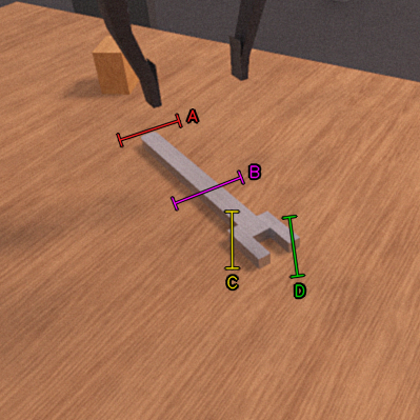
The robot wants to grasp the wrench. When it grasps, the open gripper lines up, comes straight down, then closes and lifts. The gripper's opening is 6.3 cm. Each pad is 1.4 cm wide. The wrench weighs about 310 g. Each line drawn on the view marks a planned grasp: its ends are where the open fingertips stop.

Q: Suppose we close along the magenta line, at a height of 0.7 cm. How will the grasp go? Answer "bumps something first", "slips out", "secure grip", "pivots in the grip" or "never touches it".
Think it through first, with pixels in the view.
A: Open fingertips: (174, 203) and (240, 177)
Way in: clear.
The fingers overlap it by 0.3 cm from their tips.
Width at the pads: 1.7 cm
Once gripped, the pads press on it head-on.
Weight: about 310 g
Center of mass: (210, 192), 0.2 cm horizontally from the middle of where it's gripped
The pads can hold that.
Answer: secure grip
